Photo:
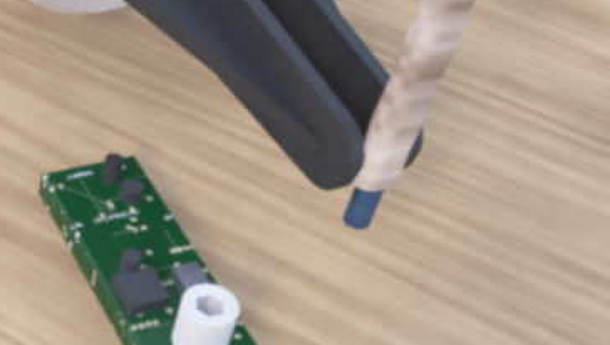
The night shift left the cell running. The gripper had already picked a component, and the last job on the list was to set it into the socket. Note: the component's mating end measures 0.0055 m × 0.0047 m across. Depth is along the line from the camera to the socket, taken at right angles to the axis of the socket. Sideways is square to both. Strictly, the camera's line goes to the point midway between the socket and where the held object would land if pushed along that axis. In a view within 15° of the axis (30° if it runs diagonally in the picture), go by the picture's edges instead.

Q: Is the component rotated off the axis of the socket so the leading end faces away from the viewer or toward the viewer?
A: toward

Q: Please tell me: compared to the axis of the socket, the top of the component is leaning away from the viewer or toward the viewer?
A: away

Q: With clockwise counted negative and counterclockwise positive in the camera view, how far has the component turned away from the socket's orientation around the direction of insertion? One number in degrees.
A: +11.5°

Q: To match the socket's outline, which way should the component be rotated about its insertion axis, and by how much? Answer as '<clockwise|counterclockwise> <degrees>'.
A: clockwise 11.5

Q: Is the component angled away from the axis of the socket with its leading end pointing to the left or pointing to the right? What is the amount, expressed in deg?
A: left, 0.5°

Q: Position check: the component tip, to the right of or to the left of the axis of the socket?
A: right

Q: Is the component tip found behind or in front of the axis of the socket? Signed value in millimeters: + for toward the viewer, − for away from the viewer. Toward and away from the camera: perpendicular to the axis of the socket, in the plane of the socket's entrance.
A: -26
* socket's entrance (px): [210, 305]
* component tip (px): [354, 223]
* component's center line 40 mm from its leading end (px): [433, 33]
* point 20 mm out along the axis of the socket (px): [233, 232]

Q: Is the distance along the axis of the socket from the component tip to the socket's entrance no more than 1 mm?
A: no
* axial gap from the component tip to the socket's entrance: 9 mm
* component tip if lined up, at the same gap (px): [220, 273]
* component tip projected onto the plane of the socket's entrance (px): [341, 255]
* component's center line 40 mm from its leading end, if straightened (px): [425, 56]
